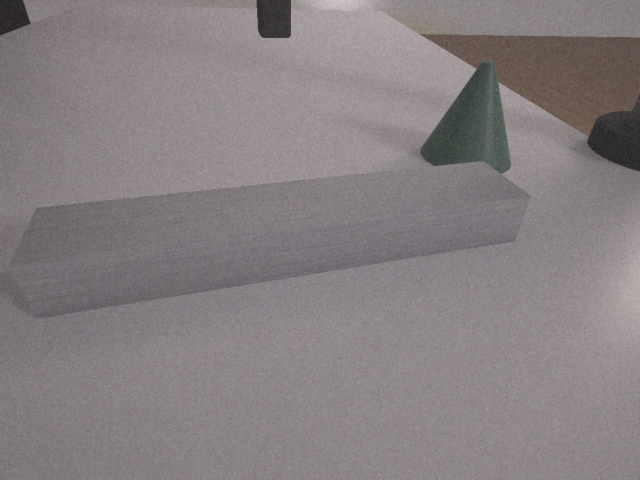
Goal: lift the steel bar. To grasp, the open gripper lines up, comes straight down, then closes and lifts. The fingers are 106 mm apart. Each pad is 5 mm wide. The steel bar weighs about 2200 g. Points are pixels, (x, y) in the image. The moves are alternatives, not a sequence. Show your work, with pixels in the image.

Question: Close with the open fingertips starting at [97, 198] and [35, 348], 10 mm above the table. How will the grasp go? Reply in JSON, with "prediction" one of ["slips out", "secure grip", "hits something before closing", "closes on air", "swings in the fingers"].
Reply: Way in: clear.
The fingers overlap it by 18 mm from their tips.
Width at the pads: 42 mm
Once gripped, the pads press on it head-on.
Weight: about 2200 g
Center of mass: [298, 226], 104 mm horizontally from the middle of where it's gripped
That's more twist than the pads can resist.
Answer: {"prediction": "swings in the fingers"}

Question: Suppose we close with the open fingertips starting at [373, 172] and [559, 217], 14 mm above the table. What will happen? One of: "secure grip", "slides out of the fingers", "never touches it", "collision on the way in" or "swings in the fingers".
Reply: Way in: clear.
The fingers overlap it by 15 mm from their tips.
They meet a corner or a slope.
That's too steep for friction to hold.
Answer: slides out of the fingers
